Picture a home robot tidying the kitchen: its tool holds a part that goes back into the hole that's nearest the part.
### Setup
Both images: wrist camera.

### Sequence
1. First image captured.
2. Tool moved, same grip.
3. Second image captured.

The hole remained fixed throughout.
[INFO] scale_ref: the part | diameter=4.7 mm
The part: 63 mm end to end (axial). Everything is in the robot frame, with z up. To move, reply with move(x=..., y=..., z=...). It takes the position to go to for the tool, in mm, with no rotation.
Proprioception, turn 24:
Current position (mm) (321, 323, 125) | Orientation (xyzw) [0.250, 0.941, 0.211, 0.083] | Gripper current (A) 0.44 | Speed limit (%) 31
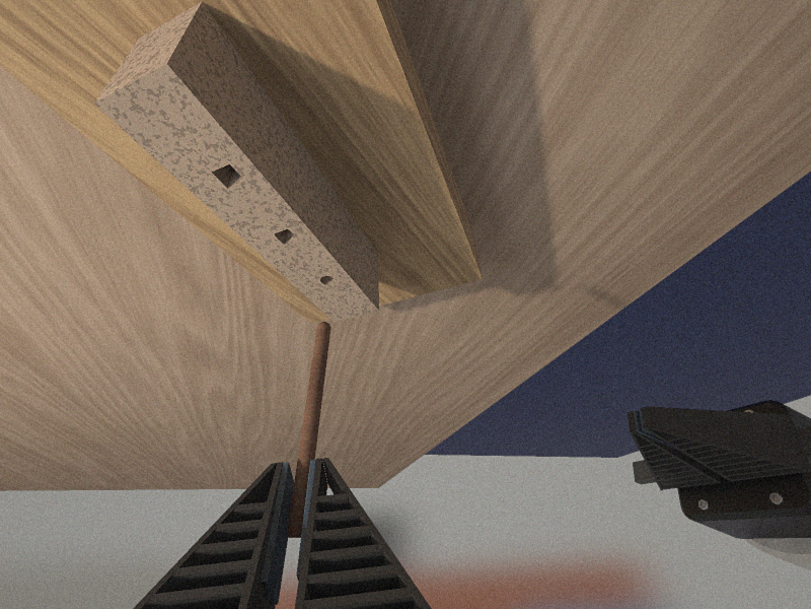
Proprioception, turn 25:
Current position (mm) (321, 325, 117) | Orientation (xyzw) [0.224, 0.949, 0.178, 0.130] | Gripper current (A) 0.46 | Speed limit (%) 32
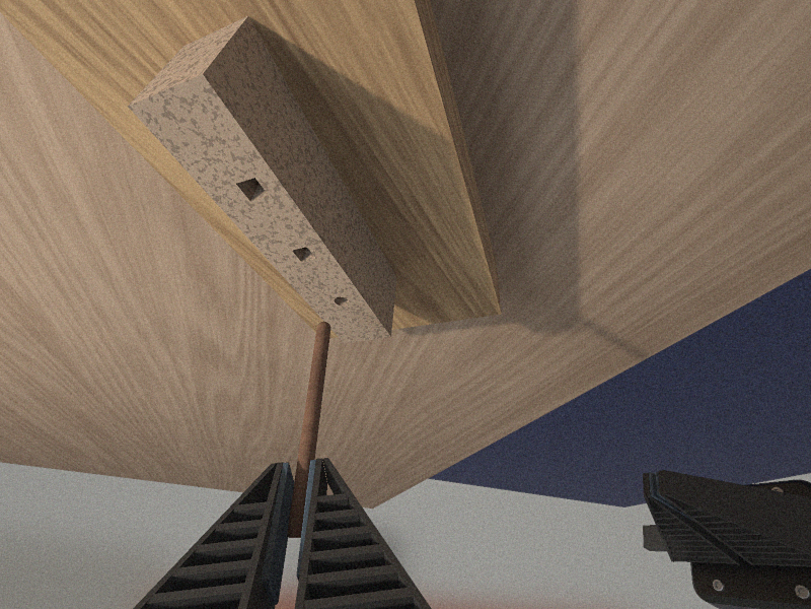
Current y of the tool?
325 mm
